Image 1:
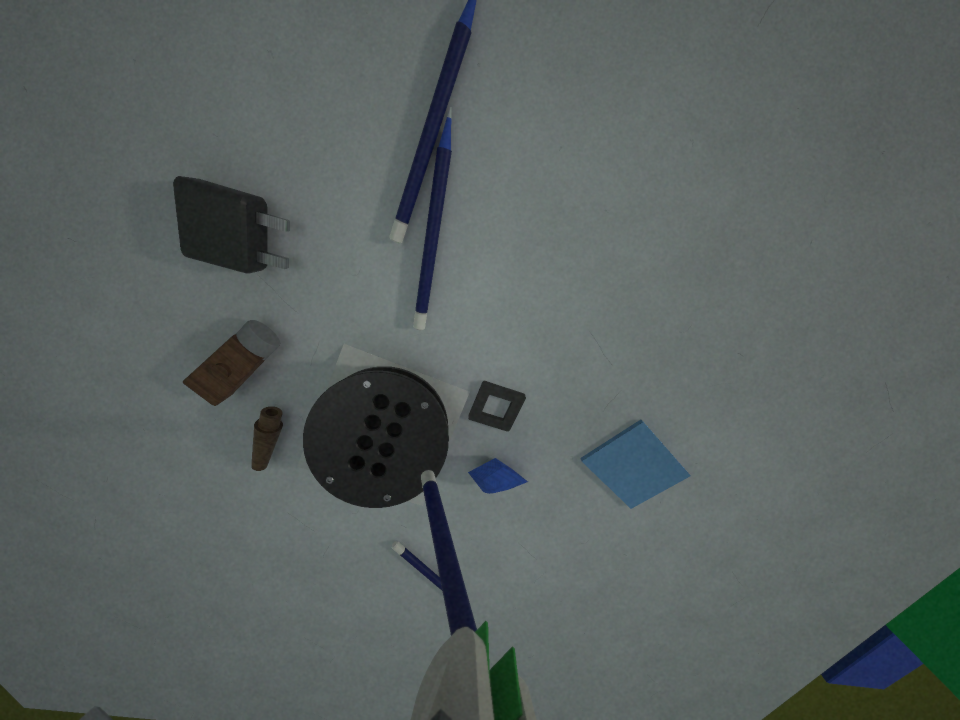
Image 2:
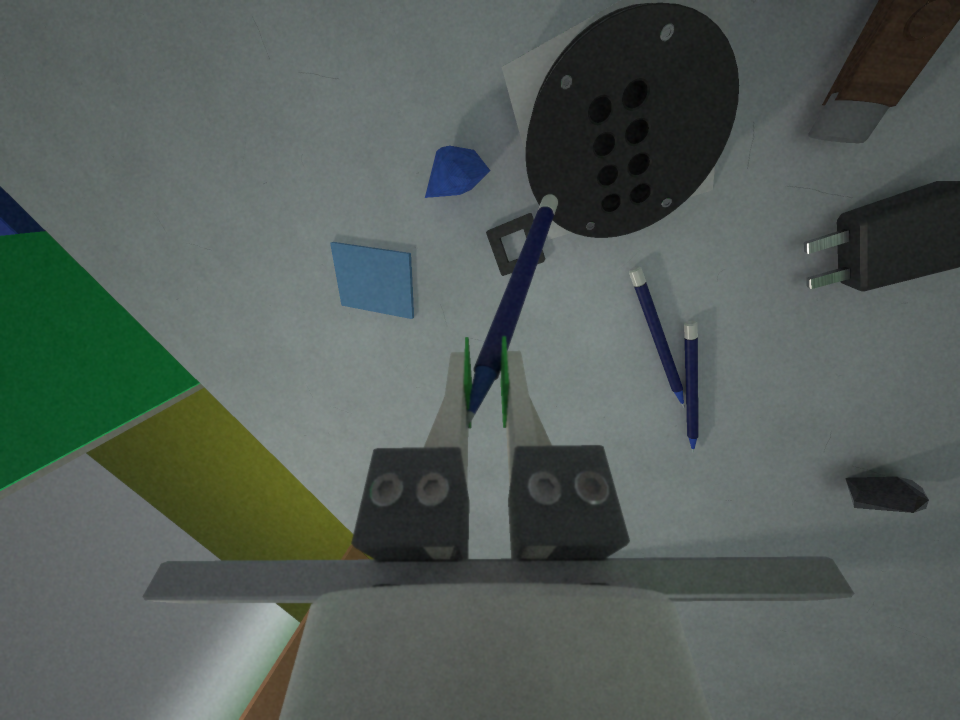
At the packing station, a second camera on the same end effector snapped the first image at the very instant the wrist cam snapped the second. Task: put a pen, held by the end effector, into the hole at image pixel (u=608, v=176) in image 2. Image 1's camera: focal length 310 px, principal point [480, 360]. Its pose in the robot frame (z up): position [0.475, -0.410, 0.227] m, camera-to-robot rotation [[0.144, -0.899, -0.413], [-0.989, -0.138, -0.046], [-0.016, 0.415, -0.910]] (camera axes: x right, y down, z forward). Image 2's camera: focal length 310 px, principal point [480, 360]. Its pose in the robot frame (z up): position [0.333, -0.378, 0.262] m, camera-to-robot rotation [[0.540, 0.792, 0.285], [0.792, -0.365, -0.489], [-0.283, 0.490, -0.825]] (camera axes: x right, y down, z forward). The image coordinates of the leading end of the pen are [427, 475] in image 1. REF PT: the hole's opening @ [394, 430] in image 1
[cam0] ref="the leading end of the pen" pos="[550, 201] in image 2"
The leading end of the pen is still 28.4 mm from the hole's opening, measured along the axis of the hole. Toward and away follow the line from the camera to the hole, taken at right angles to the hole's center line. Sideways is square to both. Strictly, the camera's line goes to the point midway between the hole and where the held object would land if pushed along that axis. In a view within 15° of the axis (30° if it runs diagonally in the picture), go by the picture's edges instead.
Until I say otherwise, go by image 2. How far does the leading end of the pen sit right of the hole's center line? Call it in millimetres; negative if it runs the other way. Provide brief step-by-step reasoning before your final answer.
Leading end at [550, 201], hole at [608, 176]
Gap along the axis ≈ 28.4 mm
Pushed straight in, it lands at [550, 180]
Its miss has a component of 58.4 px left
Scale that way ≈ 2.02 px/mm
Offset = 58.4 / 2.02 = 28.9 mm
=> -28.9
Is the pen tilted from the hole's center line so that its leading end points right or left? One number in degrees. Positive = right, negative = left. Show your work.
Leading end at [550, 201]
50 mm back along its center line: [527, 262]
If it were straight, that would be at [547, 255]
The difference has a component of 22.1 px left
At about 2.58 px/mm, that's 22.1 / 2.58 = 8.6 mm
Its tail end leans asin(8.6 / 50) = 10° that way, so its leading end points right
=> 10
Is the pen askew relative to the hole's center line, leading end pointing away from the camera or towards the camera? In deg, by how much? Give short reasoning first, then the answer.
Leading end at [550, 201]
50 mm back along its center line: [527, 262]
If it were straight, that would be at [547, 255]
The difference has a component of 3.6 px away from the camera
At about 2.29 px/mm, that's 3.6 / 2.29 = 1.6 mm
Its tail end leans asin(1.6 / 50) = 2° that way, so its leading end points towards the camera
=> 2° towards
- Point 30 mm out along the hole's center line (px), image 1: [385, 448]
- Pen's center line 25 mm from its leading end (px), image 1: [433, 500]
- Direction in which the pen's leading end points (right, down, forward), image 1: [-0.28, -0.16, 0.95]
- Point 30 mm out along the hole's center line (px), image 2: [615, 199]
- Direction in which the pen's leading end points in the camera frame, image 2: [0.31, -0.77, 0.55]
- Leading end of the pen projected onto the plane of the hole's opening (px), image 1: [429, 455]
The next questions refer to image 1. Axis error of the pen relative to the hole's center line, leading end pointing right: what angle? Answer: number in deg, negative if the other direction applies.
-10
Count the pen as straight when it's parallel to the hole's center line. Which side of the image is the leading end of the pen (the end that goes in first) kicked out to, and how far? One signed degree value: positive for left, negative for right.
10°
